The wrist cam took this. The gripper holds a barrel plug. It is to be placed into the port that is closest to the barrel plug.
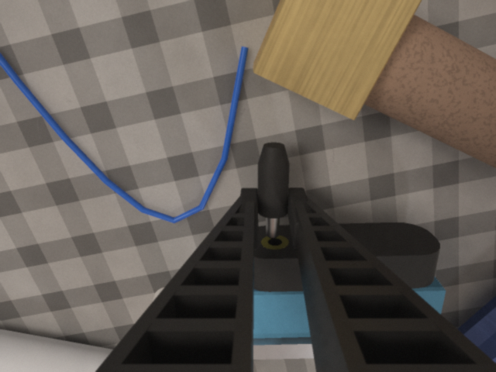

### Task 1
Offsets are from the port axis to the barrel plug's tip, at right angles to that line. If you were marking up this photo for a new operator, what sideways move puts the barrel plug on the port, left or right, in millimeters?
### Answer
Right, 1.0 mm
